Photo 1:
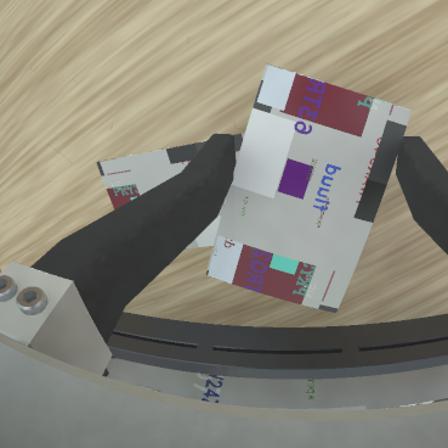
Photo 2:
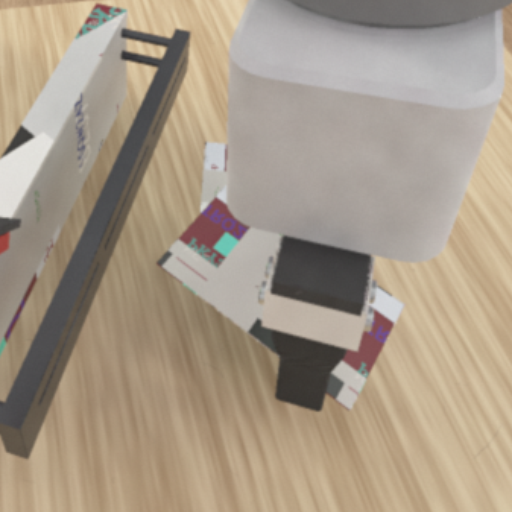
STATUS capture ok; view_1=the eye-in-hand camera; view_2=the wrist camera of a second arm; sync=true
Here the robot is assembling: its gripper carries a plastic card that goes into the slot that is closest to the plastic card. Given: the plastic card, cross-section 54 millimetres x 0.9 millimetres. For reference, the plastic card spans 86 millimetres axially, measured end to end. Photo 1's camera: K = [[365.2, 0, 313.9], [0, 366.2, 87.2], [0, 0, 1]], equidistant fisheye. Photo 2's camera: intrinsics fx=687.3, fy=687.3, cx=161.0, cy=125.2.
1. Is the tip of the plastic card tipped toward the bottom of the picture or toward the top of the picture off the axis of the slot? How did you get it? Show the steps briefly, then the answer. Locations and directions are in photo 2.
Tip at (194, 220)
50 mm back along its center line: (298, 295)
If it were straight, that would be at (316, 252)
The difference has a component of 46.3 px toward the bottom of the picture
At about 2.57 px/mm, that's 46.3 / 2.57 = 18.0 mm
Its rear end leans asin(18.0 / 50) = 21° that way, so its tip points toward the top of the picture
Answer: Up
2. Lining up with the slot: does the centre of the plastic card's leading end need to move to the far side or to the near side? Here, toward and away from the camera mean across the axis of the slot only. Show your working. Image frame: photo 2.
Photo 2: tip at (194, 220), slot at (128, 193)
Photo 1: tip at (271, 296), slot at (276, 351)
Let g be the gap along the axis, d the offset away from photo 2's camera, and s the offset downward in photo 2
s ≈ 3.7 mm
In photo 2 it looks 29.1 mm out along the axis: 0.98 g + 0.19 d = 29.1
In photo 1 it looks 22.9 mm out along the axis: 0.64 g + 0.69 d + 0.35 s = 22.9
Solving: g = 28.8 mm, d = 4.6 mm
Answer: Near side
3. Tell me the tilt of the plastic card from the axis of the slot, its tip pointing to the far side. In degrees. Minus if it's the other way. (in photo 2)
5
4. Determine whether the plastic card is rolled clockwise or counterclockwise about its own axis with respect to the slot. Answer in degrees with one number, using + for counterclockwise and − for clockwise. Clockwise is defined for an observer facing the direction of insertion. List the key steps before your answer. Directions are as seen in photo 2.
Across its tip, its midline runs from (158, 260) to (226, 184)
Matched to the slot, that would run from (157, 261) to (227, 183)
So it's rolled about 2° clockwise
Answer: -2
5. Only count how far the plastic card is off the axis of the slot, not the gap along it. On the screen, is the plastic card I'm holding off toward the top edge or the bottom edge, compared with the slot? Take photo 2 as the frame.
bottom
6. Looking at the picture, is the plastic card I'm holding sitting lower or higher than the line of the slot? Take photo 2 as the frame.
lower
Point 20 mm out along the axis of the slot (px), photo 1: (271, 321)
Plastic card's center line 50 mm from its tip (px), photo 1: (309, 183)
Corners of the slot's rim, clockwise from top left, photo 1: (214, 346), (340, 348), (340, 352), (213, 349)
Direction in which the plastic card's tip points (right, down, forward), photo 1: [-0.30, 0.95, 0.00]
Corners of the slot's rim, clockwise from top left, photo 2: (147, 145), (147, 148), (105, 247), (105, 245)
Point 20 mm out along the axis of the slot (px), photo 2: (175, 205)
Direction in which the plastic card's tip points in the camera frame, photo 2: [-0.79, -0.55, 0.27]
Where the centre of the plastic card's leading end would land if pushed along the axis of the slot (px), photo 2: (127, 202)
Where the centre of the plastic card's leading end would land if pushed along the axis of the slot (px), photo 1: (277, 341)
